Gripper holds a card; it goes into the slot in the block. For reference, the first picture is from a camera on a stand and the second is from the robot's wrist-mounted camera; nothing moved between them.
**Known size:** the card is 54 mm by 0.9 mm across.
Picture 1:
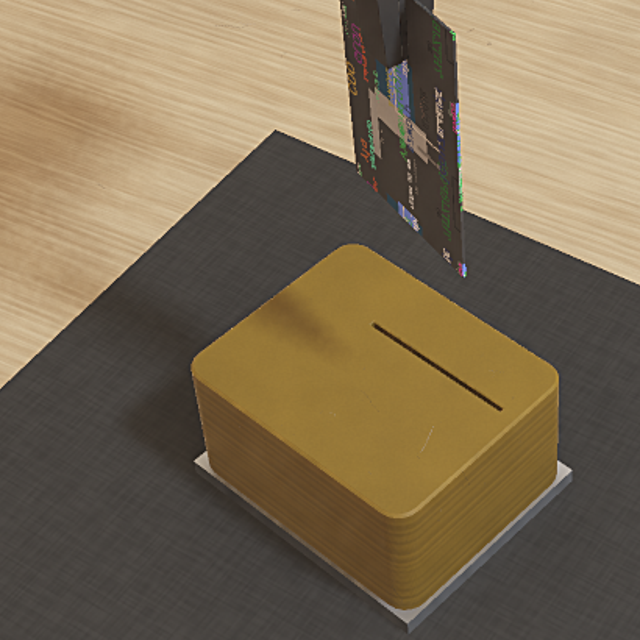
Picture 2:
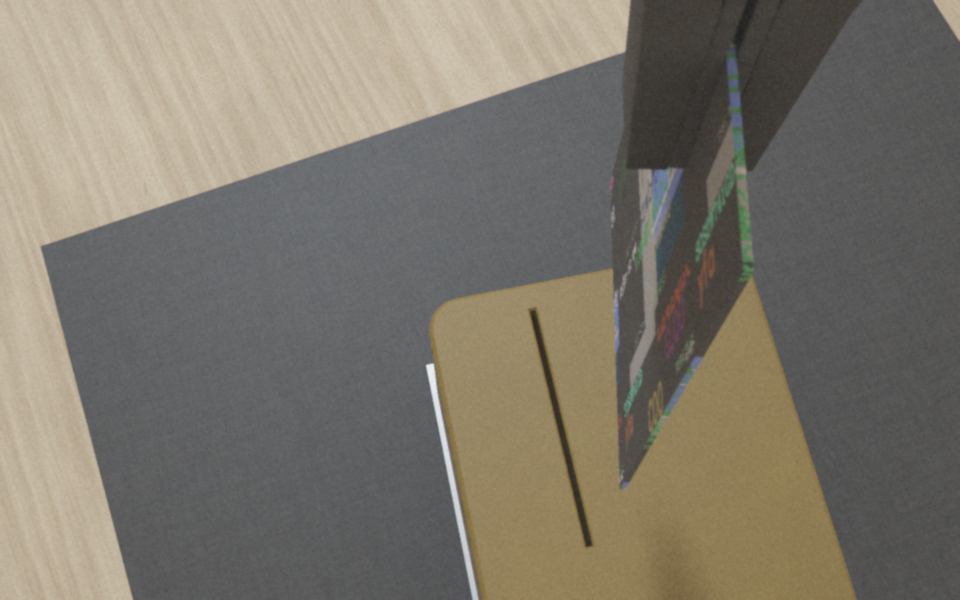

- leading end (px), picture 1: x=409, y=222
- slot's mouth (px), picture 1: x=435, y=365
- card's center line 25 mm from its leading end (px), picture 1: x=405, y=158
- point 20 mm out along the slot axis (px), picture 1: x=433, y=321
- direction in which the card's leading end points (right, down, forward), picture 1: [0.02, 0.70, 0.72]
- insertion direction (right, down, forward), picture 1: [0.01, 0.70, 0.71]
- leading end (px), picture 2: x=617, y=328
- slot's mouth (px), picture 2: x=559, y=423
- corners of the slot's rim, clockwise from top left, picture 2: x=530, y=313, x=536, y=311, x=592, y=542, x=585, y=543
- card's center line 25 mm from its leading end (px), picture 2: x=638, y=267
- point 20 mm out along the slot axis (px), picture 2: x=566, y=396
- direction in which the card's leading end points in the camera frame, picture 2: [-0.01, 0.37, 0.93]
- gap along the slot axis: 63 mm
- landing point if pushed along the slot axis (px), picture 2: x=584, y=429
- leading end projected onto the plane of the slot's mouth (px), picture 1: x=418, y=370
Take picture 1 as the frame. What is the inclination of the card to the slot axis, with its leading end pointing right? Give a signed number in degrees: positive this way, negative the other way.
0
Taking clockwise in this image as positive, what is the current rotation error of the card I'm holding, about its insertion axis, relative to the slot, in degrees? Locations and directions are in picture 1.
+13°
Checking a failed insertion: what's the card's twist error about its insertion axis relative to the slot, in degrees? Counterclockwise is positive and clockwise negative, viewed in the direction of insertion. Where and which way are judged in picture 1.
-13°
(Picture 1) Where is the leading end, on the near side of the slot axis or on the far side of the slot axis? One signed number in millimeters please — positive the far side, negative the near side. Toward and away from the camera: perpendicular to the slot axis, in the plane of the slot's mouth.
-2
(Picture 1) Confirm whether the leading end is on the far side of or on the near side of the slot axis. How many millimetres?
2 mm to the near side
